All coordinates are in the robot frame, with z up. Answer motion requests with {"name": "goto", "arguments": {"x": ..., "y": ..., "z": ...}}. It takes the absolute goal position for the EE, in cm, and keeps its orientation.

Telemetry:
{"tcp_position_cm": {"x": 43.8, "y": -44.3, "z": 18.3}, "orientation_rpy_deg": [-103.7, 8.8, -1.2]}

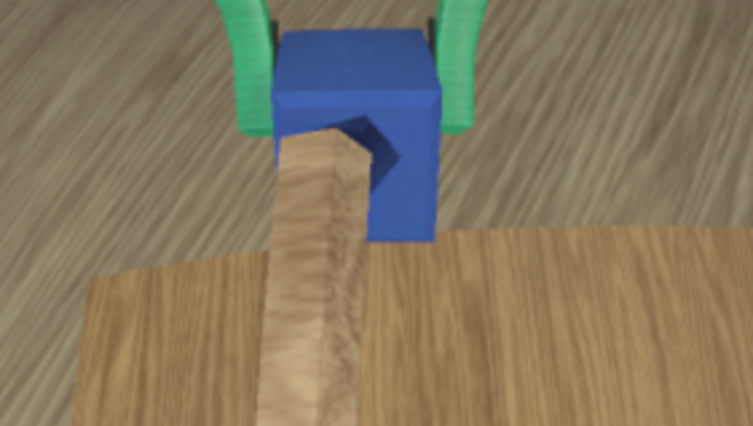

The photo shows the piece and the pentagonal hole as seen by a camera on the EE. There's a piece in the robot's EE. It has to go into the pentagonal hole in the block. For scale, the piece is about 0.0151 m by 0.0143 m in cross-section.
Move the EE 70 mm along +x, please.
{"name": "goto", "arguments": {"x": 50.8, "y": -44.3, "z": 18.3}}
